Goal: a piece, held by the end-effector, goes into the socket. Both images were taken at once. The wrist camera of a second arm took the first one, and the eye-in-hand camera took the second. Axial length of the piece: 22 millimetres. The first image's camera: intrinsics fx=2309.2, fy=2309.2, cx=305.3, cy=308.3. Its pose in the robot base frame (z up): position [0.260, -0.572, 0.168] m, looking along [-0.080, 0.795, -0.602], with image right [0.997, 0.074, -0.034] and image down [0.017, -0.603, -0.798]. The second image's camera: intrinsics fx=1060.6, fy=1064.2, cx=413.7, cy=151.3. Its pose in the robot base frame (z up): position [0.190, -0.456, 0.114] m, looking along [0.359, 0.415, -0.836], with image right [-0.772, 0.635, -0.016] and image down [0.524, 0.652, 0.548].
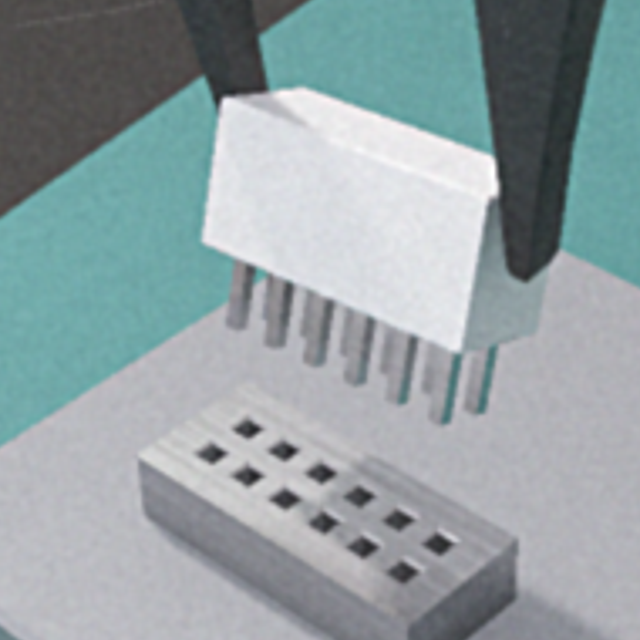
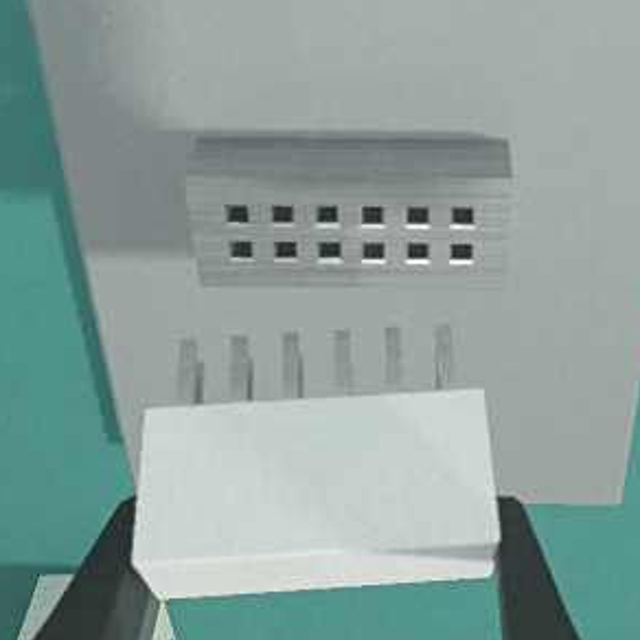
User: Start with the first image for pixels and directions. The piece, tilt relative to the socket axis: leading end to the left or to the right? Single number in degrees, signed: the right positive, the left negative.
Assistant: -10
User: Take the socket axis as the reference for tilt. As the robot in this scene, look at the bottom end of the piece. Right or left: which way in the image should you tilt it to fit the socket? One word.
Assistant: right
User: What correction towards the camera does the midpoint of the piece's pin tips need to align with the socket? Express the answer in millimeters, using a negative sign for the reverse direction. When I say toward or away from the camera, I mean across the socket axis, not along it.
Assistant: 0.0
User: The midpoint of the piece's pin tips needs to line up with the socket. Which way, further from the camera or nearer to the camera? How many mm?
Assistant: 0.0 mm
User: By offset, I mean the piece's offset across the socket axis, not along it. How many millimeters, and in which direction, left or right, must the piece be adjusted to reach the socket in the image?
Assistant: 3.2 mm, left
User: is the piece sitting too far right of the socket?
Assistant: yes
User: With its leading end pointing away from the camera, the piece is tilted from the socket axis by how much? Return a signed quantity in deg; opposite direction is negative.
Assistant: -18
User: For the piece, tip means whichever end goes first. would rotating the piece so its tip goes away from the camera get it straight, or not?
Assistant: yes
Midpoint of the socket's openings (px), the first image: (322, 495)
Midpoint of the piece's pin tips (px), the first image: (352, 368)
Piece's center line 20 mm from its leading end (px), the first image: (385, 162)
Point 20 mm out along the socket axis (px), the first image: (316, 332)
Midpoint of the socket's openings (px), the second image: (350, 235)
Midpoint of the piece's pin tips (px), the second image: (318, 346)
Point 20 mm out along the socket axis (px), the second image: (336, 361)
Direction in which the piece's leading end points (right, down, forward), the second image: [-0.07, -0.80, 0.59]
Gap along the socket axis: 15.6 mm
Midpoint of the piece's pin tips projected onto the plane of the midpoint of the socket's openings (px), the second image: (330, 250)
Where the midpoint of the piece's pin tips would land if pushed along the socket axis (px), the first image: (355, 494)
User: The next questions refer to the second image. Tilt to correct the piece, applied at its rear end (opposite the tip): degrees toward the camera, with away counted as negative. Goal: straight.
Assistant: 19°
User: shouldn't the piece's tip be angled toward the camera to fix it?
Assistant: no
